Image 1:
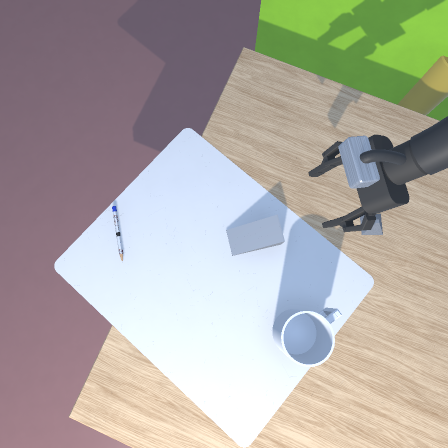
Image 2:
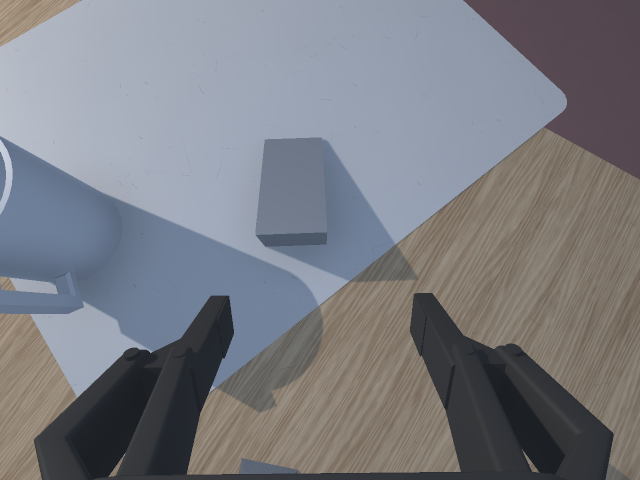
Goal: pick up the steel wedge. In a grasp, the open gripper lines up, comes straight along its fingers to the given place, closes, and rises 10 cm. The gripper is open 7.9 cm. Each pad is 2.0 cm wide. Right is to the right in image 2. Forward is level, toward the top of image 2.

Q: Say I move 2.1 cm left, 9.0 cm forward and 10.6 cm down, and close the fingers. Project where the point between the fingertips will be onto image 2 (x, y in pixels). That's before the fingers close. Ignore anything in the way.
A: (295, 200)

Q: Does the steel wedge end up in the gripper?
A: Yes
